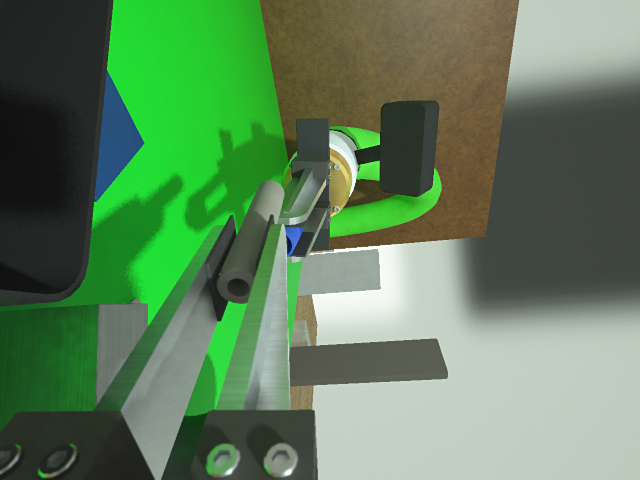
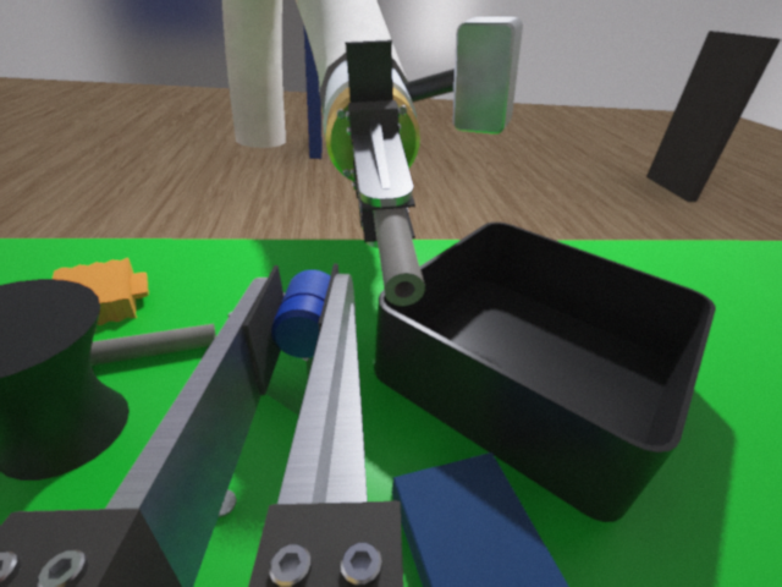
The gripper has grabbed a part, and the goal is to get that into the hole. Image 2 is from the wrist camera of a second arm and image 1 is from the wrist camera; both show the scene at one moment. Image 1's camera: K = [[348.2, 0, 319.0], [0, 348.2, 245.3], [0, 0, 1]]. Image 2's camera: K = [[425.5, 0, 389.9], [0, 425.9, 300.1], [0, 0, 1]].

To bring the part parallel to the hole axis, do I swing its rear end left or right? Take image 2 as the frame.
Right

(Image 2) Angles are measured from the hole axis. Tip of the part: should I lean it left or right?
Left.

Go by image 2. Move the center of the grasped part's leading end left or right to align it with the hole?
Left

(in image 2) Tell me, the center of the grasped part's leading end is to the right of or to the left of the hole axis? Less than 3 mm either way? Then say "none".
Right

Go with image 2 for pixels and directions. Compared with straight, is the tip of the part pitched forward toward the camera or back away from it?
The tip is pitched back away from the camera.

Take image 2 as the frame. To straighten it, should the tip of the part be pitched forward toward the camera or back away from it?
The tip should be pitched forward toward the camera.
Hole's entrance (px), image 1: (279, 244)
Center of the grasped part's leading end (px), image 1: (270, 193)
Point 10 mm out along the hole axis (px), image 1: (273, 253)
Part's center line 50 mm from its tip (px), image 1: (252, 246)
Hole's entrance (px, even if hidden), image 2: (314, 293)
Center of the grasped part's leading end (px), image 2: (404, 289)
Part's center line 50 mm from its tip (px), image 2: (390, 217)
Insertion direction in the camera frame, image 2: [0.00, 0.51, -0.86]
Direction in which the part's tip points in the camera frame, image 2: [0.09, 0.62, -0.78]
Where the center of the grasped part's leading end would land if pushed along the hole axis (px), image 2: (404, 294)
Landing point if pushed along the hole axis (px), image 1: (272, 191)

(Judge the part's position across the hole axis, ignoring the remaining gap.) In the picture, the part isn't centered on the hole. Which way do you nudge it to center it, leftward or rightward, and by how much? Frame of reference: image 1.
Rightward, 2 mm

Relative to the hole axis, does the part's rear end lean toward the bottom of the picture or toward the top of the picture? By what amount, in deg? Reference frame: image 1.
Down, 4.7 degrees

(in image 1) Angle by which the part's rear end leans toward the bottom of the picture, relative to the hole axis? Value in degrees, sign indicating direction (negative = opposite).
4.7
